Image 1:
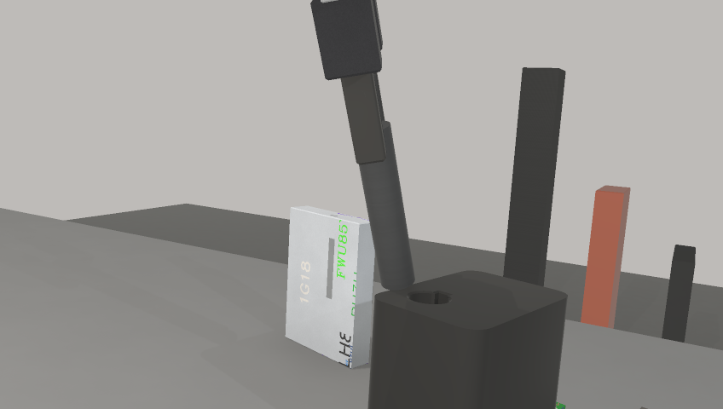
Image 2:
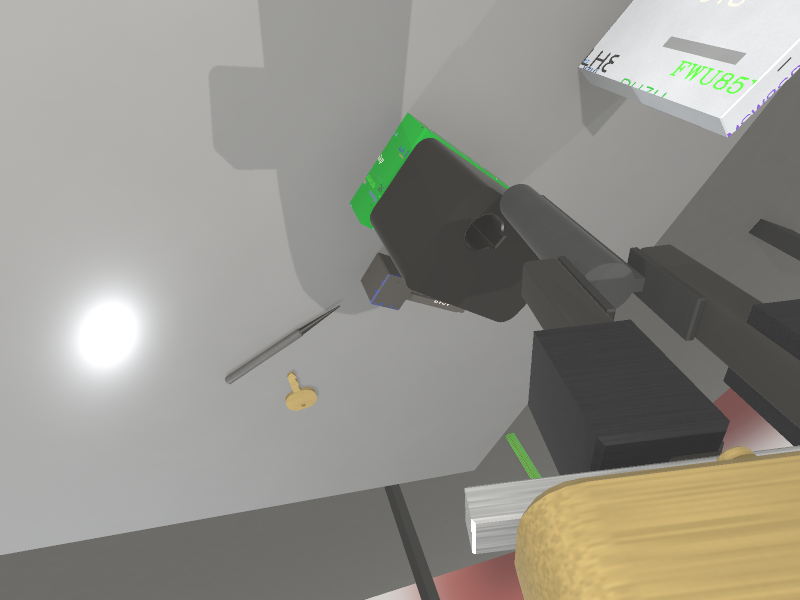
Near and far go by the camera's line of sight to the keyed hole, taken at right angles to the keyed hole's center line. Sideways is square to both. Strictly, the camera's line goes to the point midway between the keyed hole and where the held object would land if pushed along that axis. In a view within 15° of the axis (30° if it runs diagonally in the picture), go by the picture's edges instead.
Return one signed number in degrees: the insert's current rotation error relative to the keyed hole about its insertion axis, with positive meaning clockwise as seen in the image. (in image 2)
-40
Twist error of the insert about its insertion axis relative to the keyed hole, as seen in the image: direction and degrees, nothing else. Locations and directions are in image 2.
counterclockwise 40°
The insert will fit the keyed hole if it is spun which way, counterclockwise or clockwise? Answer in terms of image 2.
clockwise
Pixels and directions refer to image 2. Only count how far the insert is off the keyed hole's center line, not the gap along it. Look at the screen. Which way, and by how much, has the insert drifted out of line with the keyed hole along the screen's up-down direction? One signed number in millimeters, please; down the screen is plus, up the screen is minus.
-20.8 mm
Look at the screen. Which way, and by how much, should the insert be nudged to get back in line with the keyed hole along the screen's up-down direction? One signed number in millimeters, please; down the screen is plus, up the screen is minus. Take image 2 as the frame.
+20.8 mm
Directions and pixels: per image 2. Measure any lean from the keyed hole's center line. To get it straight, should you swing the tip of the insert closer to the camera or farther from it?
closer
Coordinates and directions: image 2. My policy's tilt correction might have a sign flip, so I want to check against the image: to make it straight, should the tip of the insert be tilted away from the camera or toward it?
The tip should be tilted toward the camera.
